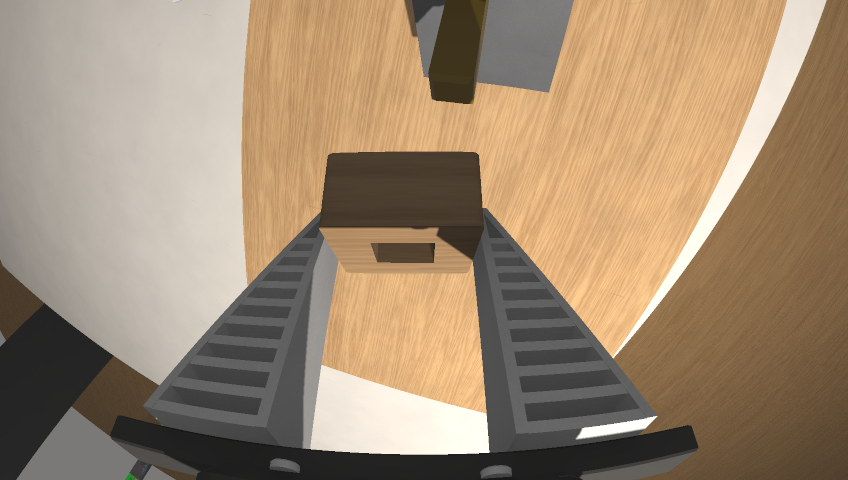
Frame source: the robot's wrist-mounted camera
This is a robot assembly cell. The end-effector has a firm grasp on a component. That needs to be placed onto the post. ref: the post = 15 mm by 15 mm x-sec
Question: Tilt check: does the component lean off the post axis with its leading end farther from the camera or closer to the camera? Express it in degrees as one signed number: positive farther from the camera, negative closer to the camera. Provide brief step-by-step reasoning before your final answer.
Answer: Leading end at (405, 187)
20 mm back along its center line: (404, 250)
If it were straight, that would be at (391, 251)
The difference has a component of 1.8 px closer to the camera
At about 0.76 px/mm, that's 1.8 / 0.76 = 2.4 mm
Its back end leans asin(2.4 / 20) = 7° that way, so its leading end points farther from the camera
=> +7
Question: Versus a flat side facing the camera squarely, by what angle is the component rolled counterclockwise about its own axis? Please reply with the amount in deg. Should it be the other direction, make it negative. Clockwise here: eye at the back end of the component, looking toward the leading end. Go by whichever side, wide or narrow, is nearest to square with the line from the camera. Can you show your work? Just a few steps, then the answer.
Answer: Across its leading end, its midline runs from (340, 188) to (471, 187)
Square to the camera, that would run from (339, 186) to (471, 189)
So it's rolled about 3° counterclockwise
=> +3
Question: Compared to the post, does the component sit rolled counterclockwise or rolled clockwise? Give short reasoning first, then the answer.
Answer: Across its leading end, its midline runs from (340, 188) to (471, 187)
Matched to the post, that would run from (341, 190) to (472, 185)
So it's rolled about 5° clockwise
=> Clockwise
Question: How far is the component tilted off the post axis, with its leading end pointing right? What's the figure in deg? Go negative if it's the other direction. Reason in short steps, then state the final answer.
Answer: Leading end at (405, 187)
20 mm back along its center line: (404, 250)
If it were straight, that would be at (391, 251)
The difference has a component of 12.1 px right
At about 3.52 px/mm, that's 12.1 / 3.52 = 3.4 mm
Its back end leans asin(3.4 / 20) = 10° that way, so its leading end points left
=> -10
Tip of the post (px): (450, 92)
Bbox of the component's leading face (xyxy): [326, 151, 479, 215]
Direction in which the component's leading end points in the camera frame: [0.00, -0.93, 0.36]
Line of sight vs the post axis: 54°
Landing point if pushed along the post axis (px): (427, 88)
